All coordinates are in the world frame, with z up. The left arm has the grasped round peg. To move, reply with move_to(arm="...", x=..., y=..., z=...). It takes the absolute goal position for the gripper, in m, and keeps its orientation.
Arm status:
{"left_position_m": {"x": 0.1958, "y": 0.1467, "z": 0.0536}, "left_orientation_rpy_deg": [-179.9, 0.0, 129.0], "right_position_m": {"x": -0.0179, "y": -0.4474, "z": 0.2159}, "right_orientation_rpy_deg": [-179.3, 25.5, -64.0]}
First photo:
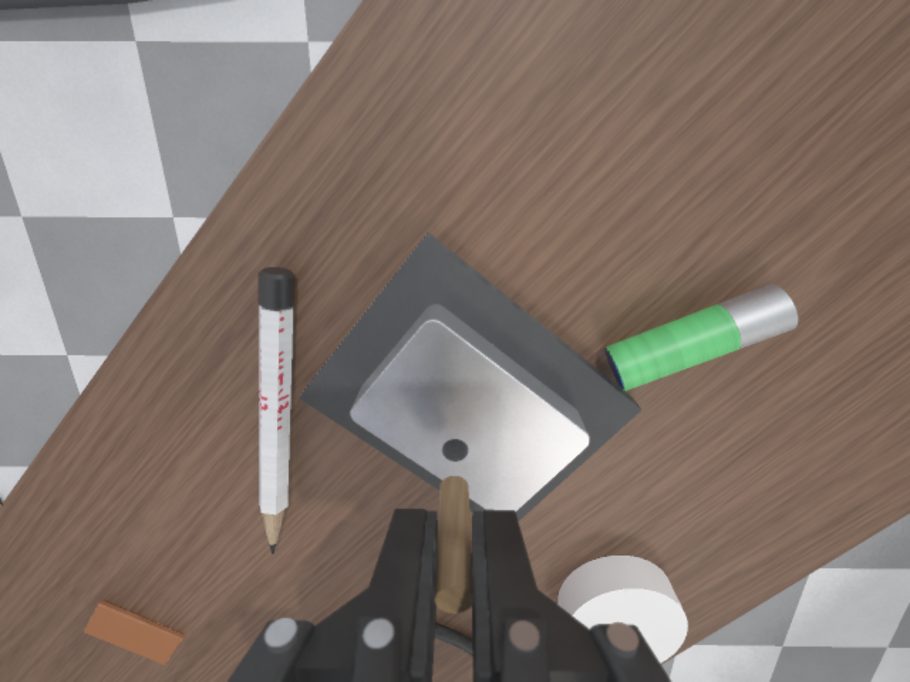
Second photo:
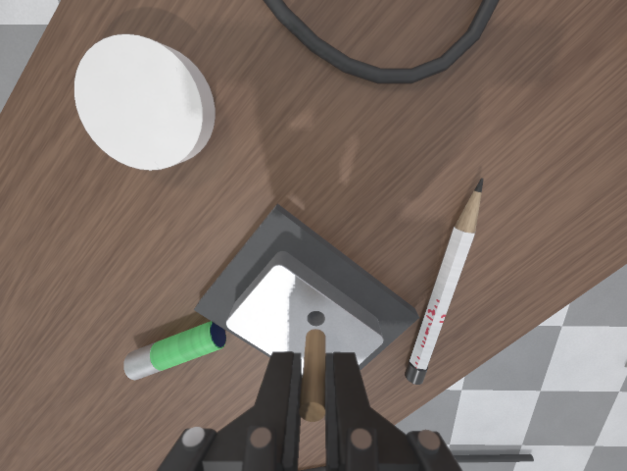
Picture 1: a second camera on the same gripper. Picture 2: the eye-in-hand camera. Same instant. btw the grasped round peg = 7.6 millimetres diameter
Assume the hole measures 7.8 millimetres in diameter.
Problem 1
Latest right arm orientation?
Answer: [-179.3, 25.5, -64.0]

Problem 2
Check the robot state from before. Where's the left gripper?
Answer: {"x": 0.1958, "y": 0.1467, "z": 0.0536}

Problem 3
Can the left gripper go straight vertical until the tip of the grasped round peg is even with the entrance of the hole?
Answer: move_to(arm="left", x=0.1958, y=0.1467, z=0.0399)

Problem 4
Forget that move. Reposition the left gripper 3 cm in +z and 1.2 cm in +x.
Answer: move_to(arm="left", x=0.2078, y=0.1467, z=0.0836)
